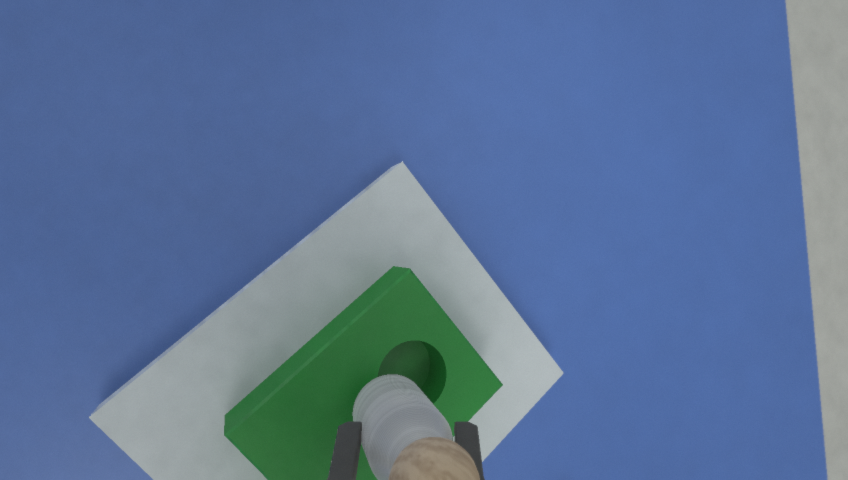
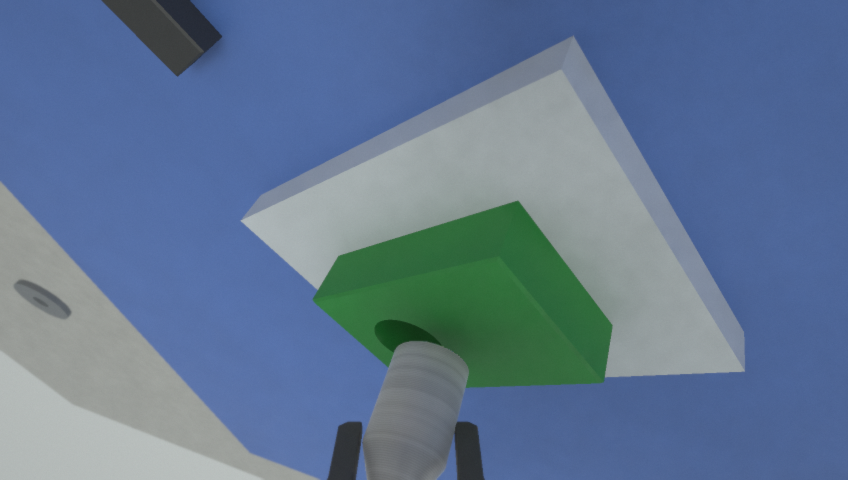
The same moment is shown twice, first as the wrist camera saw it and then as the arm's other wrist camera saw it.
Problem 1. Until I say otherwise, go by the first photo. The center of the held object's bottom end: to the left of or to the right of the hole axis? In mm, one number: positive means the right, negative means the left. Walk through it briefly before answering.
Leading end at x=389, y=410, hole at x=412, y=377
Gap along the axis ≈ 7.4 mm
Pushed straight in, it lands at x=382, y=403
Its miss has a component of 30.4 px to the left
Scale that way ≈ 3.04 px/mm
Offset = 30.4 / 3.04 = 10.0 mm
Answer: -10.0

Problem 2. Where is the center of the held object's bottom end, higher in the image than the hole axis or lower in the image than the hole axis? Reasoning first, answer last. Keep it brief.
Leading end at x=389, y=410, hole at x=412, y=377
Gap along the axis ≈ 7.4 mm
Pushed straight in, it lands at x=382, y=403
Its miss has a component of 23.4 px toward the bottom of the picture
Scale that way ≈ 3.18 px/mm
Offset = 23.4 / 3.18 = 7.4 mm
Answer: lower

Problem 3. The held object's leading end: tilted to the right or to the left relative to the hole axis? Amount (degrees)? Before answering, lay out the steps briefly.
Leading end at x=389, y=410
30 mm back along its center line: x=414, y=452
If it were straight, that would be at x=423, y=446
The difference has a component of 9.0 px to the left
At about 3.88 px/mm, that's 9.0 / 3.88 = 2.3 mm
Its rear end leans asin(2.3 / 30) = 4° that way, so its leading end points to the right
Answer: right, 4°

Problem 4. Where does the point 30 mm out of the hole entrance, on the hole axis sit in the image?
x=449, y=403

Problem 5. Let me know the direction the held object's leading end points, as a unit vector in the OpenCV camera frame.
[-0.27, -0.02, 0.96]

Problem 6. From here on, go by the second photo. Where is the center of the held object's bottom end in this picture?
x=431, y=362

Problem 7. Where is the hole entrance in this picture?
x=408, y=342

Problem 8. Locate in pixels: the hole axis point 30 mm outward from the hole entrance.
x=369, y=434

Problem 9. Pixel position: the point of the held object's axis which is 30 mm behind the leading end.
x=400, y=466

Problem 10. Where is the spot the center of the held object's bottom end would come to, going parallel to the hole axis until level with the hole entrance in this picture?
x=440, y=340

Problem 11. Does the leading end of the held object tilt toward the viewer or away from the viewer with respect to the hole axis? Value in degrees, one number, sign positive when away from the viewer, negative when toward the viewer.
3

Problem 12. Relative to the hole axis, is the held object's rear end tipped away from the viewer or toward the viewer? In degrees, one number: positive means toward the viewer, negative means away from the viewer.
3
